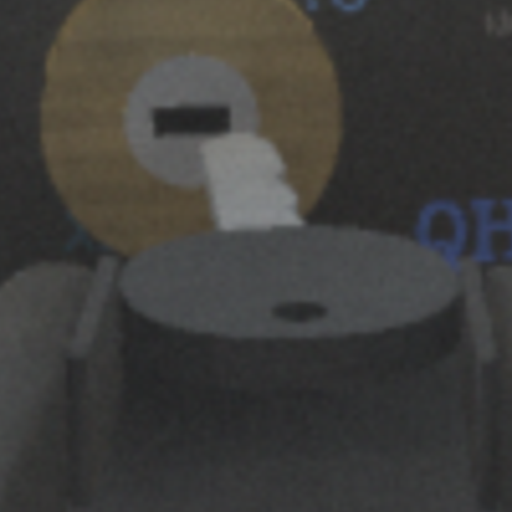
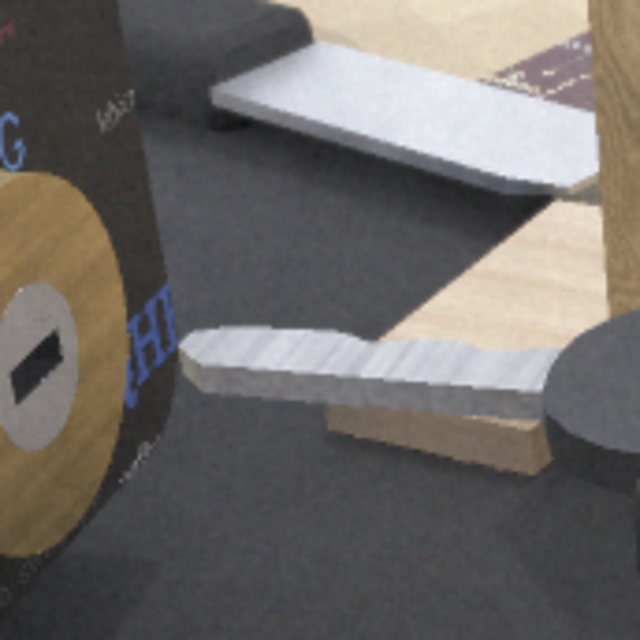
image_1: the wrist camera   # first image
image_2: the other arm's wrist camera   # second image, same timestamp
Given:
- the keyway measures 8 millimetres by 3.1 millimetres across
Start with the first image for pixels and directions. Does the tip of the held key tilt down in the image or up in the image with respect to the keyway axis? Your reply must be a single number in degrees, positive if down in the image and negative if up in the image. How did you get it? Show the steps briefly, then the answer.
Tip at (238, 147)
50 mm back along its center line: (300, 336)
If it were straight, that would be at (300, 336)
The difference has a component of 0.0 px up in the image
At about 14.44 px/mm, that's 0.0 / 14.44 = 0.0 mm
Its rear end leans asin(0.0 / 50) = 0° that way
Answer: 0

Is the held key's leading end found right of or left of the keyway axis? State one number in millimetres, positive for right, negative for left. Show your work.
Tip at (238, 147), keyway at (191, 120)
Gap along the axis ≈ 11.7 mm
Pushed straight in, it lands at (228, 117)
Its miss has a component of 36.7 px right
Scale that way ≈ 9.91 px/mm
Offset = 36.7 / 9.91 = 3.7 mm
Answer: 3.7
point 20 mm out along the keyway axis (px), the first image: (205, 175)
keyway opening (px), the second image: (36, 366)
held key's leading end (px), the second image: (186, 353)
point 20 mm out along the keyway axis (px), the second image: (263, 386)
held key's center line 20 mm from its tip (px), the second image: (421, 372)
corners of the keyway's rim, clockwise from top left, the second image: (8, 372), (56, 326), (63, 360), (16, 407)
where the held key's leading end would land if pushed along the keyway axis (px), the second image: (57, 342)
